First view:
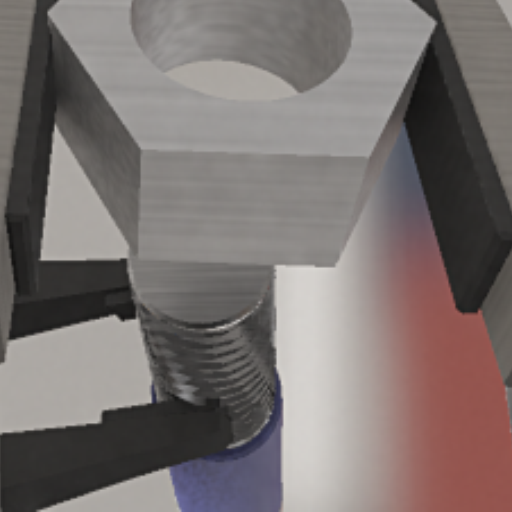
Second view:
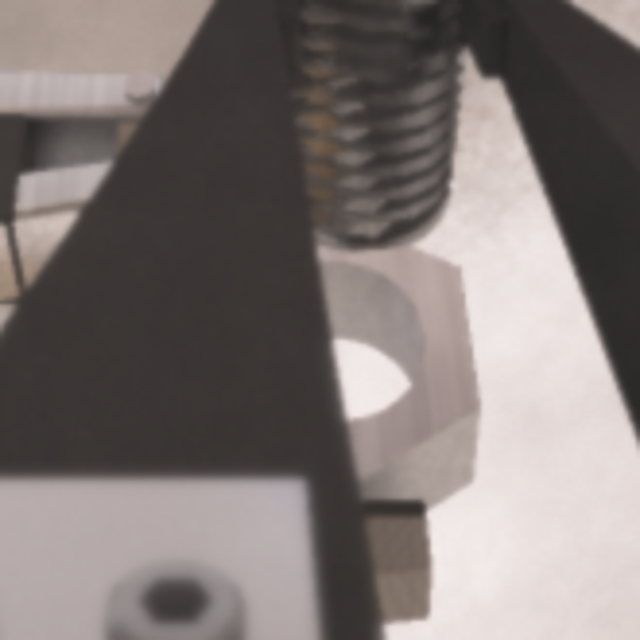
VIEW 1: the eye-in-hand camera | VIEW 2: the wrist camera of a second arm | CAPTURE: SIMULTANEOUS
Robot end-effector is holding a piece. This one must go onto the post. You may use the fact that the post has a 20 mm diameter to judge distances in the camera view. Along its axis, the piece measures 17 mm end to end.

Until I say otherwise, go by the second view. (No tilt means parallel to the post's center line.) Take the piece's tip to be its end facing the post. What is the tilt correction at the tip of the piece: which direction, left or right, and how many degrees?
Right, 1.8°

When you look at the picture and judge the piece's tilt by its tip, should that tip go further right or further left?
The tip should go further right.

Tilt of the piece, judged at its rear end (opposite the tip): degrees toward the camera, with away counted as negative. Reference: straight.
-7.7°

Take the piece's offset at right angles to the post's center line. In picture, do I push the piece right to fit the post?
Yes

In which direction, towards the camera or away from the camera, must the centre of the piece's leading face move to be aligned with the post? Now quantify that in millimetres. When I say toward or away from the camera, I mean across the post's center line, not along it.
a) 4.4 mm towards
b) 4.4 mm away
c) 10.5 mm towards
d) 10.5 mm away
a

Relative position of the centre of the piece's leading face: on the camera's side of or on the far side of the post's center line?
far side
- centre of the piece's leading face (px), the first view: (224, 131)
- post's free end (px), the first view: (199, 256)
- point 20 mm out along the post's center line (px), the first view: (188, 169)
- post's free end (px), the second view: (359, 189)
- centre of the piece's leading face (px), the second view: (336, 336)
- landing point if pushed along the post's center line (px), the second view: (346, 158)
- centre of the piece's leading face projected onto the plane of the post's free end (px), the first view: (234, 262)

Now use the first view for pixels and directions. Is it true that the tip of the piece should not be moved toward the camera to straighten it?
Yes
